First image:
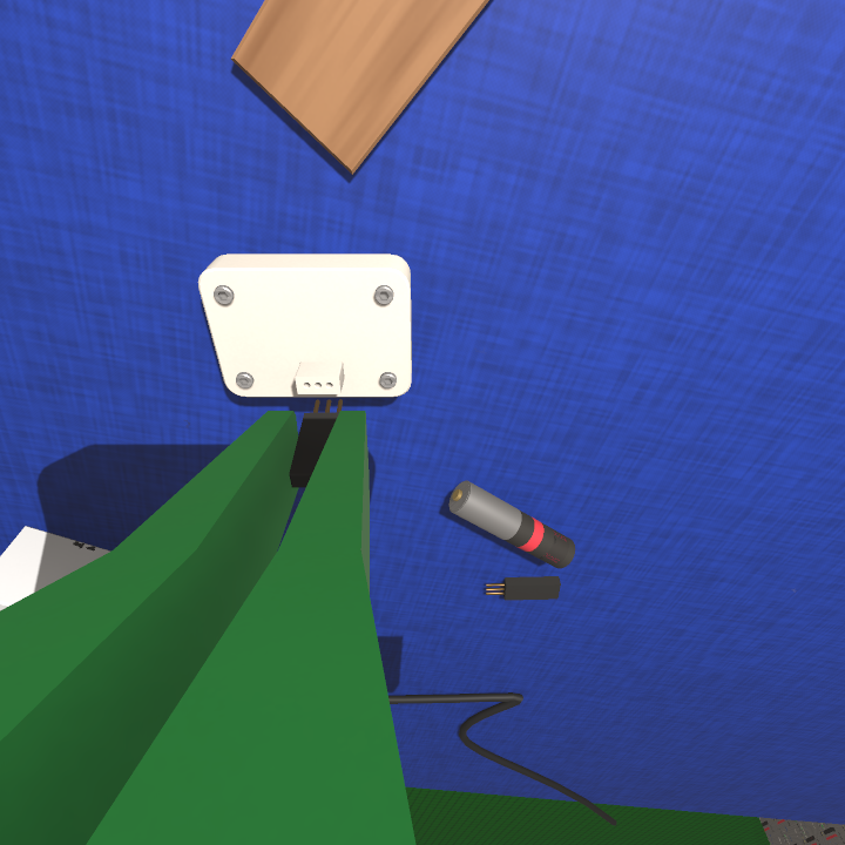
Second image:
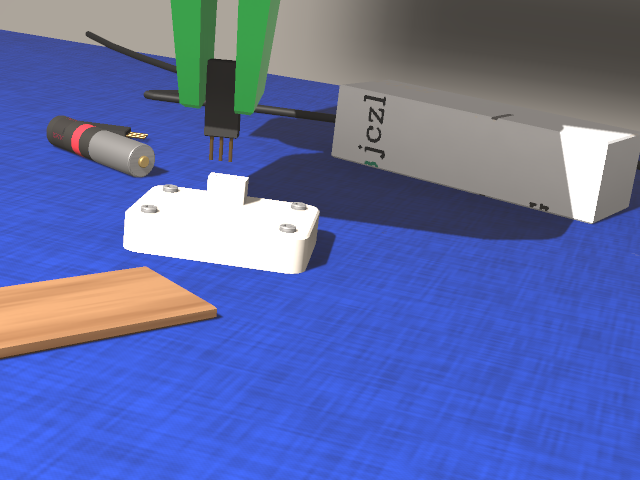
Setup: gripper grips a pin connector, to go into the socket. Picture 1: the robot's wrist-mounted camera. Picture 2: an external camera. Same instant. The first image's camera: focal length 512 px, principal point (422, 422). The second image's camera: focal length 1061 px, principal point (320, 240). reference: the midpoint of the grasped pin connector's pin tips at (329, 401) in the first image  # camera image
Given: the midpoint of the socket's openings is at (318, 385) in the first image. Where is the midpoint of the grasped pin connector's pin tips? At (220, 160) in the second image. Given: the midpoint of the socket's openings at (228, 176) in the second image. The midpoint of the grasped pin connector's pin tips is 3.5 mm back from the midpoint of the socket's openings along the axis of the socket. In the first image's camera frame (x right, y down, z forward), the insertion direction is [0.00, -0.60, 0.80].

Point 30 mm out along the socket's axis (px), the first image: (291, 475)
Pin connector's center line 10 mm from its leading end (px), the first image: (324, 428)
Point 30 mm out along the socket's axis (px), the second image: (239, 61)
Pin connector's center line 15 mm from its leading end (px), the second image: (223, 103)
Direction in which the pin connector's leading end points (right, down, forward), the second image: [-0.08, 0.96, 0.29]
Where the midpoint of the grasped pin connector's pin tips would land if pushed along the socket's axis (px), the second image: (219, 173)
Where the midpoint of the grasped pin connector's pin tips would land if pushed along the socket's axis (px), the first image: (331, 392)
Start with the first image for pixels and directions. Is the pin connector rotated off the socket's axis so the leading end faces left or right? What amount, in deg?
2 degrees left
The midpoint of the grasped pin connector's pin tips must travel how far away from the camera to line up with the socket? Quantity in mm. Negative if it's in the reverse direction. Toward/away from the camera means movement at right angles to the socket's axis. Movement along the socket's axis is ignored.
-0.9
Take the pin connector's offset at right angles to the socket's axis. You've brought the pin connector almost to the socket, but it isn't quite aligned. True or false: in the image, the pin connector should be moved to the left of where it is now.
True
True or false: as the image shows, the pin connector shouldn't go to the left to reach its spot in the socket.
False
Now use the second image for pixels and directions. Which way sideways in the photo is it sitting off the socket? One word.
left
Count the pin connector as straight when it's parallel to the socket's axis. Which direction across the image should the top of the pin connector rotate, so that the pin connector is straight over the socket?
Right
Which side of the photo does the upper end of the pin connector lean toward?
The left.
